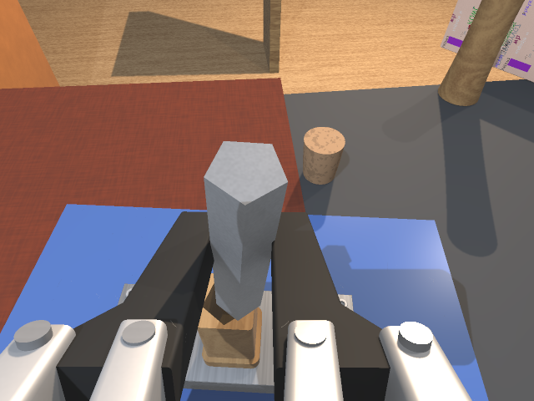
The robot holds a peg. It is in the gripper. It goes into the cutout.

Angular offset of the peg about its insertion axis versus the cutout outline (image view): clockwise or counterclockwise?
counterclockwise

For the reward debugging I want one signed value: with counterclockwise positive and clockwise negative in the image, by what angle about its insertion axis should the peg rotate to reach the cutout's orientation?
-3°

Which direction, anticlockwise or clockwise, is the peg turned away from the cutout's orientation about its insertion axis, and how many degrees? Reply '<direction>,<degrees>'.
anticlockwise,3

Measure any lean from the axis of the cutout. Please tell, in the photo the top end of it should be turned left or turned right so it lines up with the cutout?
left

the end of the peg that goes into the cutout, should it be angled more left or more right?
right

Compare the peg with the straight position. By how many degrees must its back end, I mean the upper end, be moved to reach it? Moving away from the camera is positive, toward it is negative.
+7°

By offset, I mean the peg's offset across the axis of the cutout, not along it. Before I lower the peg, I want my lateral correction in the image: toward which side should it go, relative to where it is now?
The left.

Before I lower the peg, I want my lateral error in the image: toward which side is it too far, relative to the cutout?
The right.

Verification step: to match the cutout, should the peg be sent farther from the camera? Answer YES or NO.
YES

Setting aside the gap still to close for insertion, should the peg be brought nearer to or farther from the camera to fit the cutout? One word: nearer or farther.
farther
